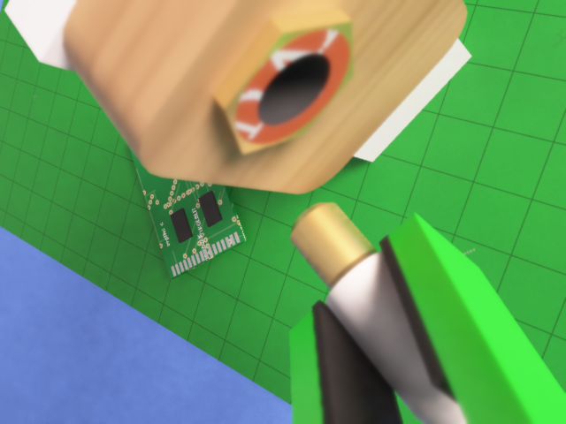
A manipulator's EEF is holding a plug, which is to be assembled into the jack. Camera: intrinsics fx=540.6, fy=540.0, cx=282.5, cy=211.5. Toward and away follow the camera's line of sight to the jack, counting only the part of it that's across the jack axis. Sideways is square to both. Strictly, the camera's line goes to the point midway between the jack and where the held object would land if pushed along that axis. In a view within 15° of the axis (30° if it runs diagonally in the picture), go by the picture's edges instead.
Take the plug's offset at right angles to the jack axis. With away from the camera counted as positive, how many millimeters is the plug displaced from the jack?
34.7 mm
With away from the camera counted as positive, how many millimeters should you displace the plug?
-34.7 mm
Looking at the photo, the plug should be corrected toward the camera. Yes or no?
Yes
